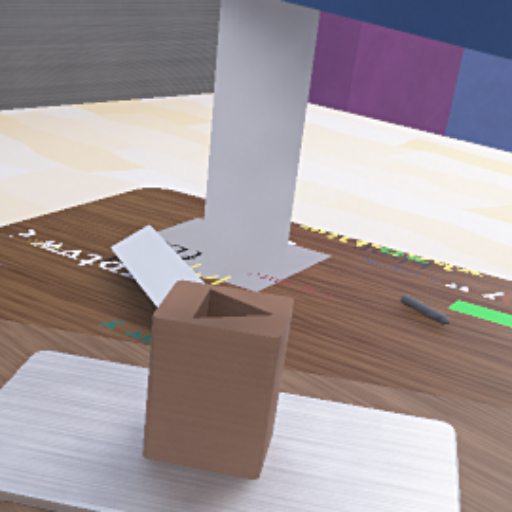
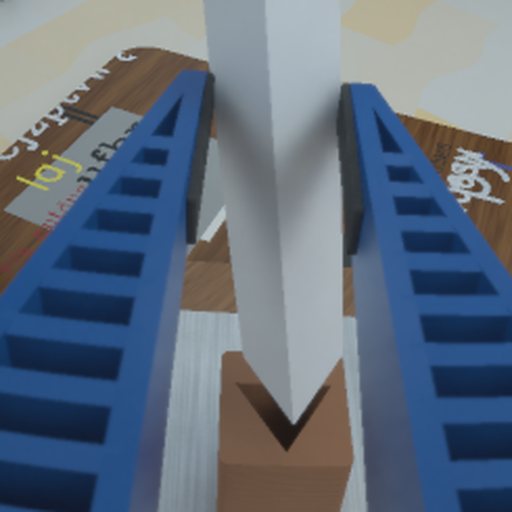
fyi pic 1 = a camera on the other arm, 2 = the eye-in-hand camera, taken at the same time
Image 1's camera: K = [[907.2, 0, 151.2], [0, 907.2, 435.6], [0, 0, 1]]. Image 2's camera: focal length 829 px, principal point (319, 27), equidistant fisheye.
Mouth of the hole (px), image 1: (225, 306)
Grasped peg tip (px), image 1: (234, 262)
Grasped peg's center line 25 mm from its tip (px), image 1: (245, 160)
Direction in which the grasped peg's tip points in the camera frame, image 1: [-0.04, 0.80, 0.60]
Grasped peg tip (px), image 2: (293, 377)
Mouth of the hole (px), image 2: (284, 406)
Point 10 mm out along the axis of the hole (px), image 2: (288, 378)
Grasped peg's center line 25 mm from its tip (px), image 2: (287, 295)
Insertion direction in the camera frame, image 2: [-0.11, 0.88, 0.46]
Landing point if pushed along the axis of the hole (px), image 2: (288, 409)
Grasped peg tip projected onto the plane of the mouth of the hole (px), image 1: (229, 306)
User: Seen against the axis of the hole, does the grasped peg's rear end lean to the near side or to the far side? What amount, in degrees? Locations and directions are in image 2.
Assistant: 1° to the near side
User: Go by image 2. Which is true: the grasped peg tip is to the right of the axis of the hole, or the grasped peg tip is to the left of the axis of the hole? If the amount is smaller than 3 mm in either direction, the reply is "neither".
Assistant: neither
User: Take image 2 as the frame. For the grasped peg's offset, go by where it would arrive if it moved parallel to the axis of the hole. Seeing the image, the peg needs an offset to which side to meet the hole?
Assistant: The left
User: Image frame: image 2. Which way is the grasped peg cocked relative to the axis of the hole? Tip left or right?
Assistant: Right
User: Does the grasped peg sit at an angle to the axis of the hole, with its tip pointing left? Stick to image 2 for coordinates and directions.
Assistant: No
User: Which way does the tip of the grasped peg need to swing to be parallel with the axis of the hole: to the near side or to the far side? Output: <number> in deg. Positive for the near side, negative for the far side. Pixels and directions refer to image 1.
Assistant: 7
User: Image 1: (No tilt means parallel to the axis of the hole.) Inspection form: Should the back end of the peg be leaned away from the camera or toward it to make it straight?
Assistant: The back end should be leaned 7° away from the camera.
